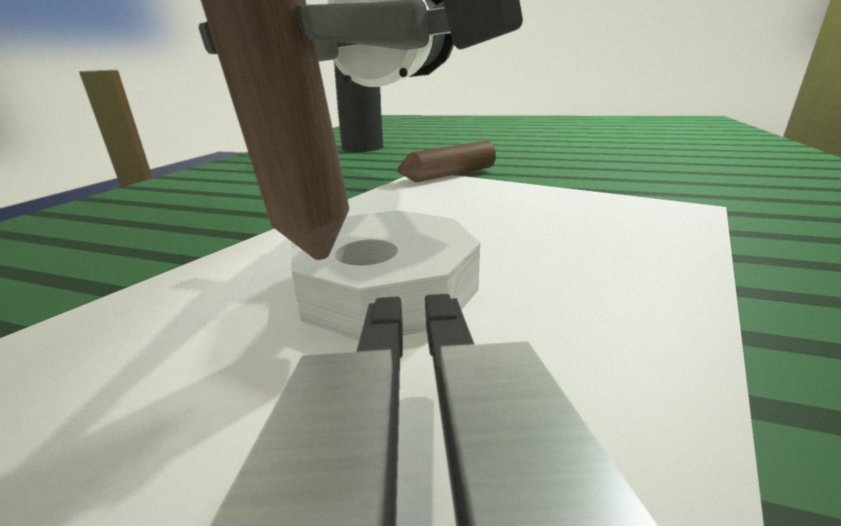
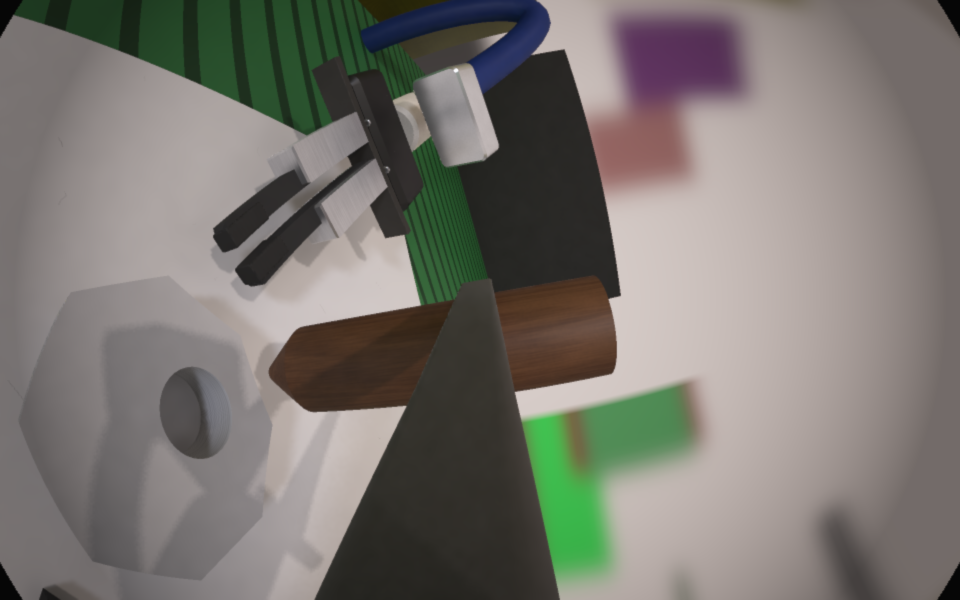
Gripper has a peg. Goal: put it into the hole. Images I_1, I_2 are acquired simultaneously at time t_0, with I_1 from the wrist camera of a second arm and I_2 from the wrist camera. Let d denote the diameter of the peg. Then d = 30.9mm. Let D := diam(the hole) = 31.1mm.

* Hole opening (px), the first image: [366, 251]
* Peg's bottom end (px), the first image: [321, 256]
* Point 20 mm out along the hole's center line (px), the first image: [362, 213]
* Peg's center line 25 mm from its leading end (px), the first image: [306, 199]
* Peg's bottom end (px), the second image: [274, 373]
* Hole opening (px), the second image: [198, 412]
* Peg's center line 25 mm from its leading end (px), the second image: [326, 367]
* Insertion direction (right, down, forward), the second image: [-0.96, 0.22, 0.17]
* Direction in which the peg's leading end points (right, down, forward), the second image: [-0.98, 0.17, 0.09]
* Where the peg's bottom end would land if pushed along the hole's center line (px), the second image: [255, 375]
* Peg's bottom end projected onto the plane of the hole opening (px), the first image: [325, 281]
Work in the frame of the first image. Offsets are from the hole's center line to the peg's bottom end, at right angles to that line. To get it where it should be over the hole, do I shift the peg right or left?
right
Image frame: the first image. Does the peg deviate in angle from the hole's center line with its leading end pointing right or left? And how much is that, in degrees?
5° right
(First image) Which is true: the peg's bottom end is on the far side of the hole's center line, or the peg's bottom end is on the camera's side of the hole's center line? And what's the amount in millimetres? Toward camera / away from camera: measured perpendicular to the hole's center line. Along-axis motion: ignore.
25.9 mm to the camera's side
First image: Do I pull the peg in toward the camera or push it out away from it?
Push it out away from the camera, 25.9 mm.
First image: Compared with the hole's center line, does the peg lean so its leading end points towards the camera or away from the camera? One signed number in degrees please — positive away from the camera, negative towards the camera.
1
